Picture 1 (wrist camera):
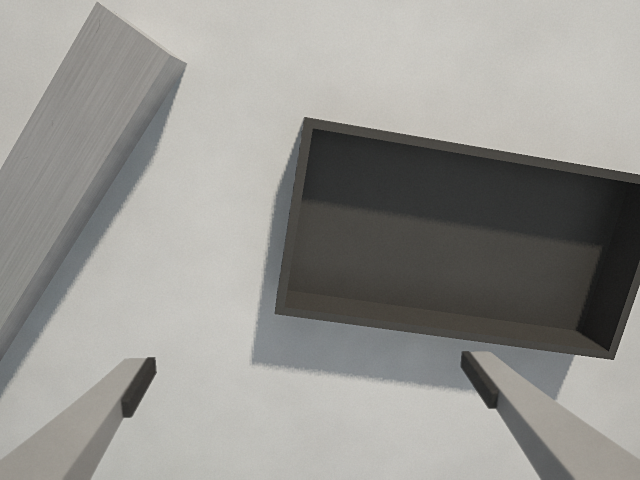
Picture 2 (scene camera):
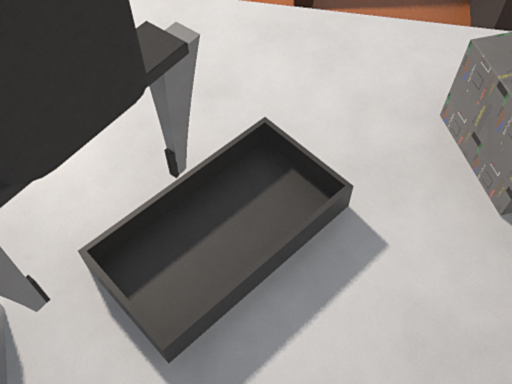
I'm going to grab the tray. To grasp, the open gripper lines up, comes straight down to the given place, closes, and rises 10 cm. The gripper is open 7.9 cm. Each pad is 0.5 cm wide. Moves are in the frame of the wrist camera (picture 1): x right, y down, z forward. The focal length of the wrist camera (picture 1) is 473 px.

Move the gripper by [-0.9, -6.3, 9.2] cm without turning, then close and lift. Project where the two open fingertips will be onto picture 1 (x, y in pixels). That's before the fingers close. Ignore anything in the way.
[206, 171] and [381, 171]

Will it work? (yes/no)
yes

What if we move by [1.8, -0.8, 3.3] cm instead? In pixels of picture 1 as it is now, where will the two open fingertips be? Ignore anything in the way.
[245, 314] and [484, 311]

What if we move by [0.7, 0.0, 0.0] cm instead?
[183, 364] and [486, 358]

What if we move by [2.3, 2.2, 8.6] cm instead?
[276, 363] and [454, 360]

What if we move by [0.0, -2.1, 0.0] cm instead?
[156, 283] and [460, 279]
